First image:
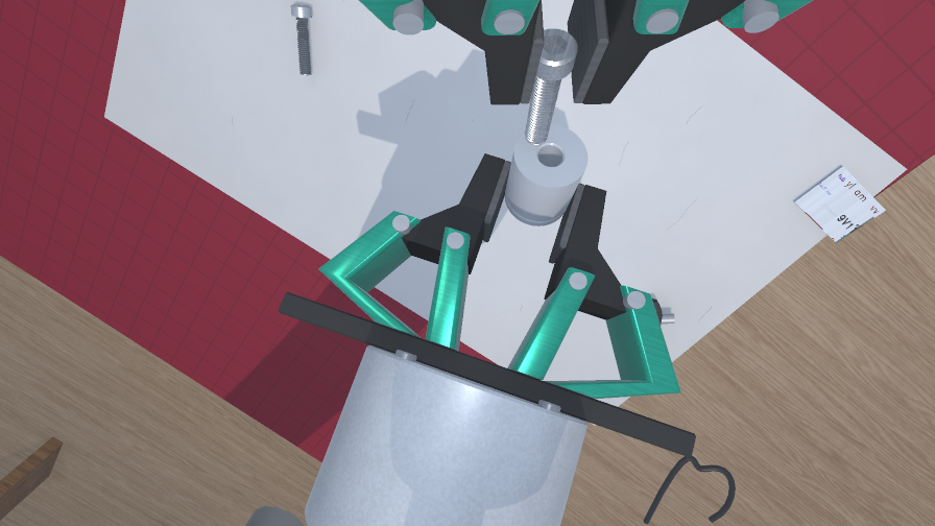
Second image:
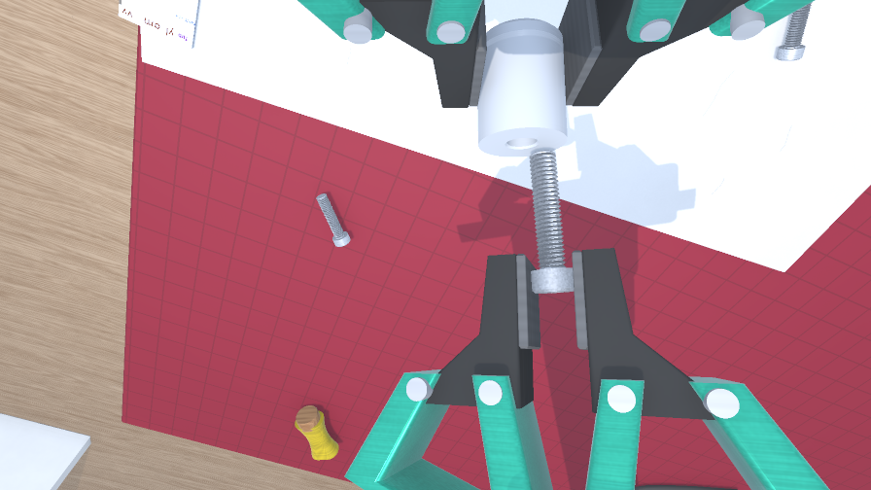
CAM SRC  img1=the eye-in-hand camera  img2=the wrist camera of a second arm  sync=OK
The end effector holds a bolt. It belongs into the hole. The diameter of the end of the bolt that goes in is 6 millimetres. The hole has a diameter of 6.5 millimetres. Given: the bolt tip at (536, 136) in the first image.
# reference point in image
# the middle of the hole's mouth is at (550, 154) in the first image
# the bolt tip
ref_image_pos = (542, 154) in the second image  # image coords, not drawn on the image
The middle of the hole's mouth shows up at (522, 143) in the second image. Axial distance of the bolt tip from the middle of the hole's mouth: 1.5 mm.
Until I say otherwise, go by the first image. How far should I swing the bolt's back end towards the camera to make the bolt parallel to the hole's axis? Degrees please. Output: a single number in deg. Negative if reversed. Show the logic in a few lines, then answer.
Tip at (536, 136)
30 mm back along its center line: (553, 48)
If it were straight, that would be at (560, 45)
The difference has a component of 5.1 px towards the camera
At about 3.87 px/mm, that's 5.1 / 3.87 = 1.3 mm
Its back end leans asin(1.3 / 30) = 2° that way, so its tip points away from the camera
Answer: -2
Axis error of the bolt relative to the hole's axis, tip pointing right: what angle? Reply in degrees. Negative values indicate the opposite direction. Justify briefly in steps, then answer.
Tip at (536, 136)
30 mm back along its center line: (553, 48)
If it were straight, that would be at (560, 45)
The difference has a component of 5.5 px left
At about 5.04 px/mm, that's 5.5 / 5.04 = 1.1 mm
Its back end leans asin(1.1 / 30) = 2° that way, so its tip points right
Answer: +2
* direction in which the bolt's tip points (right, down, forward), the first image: [0.02, 0.32, 0.95]
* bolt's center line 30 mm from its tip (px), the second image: (553, 287)
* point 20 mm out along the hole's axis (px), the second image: (525, 233)
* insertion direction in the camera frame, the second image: [-0.01, -0.99, 0.11]
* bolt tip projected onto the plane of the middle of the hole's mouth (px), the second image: (542, 148)
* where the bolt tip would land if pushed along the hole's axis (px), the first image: (535, 139)
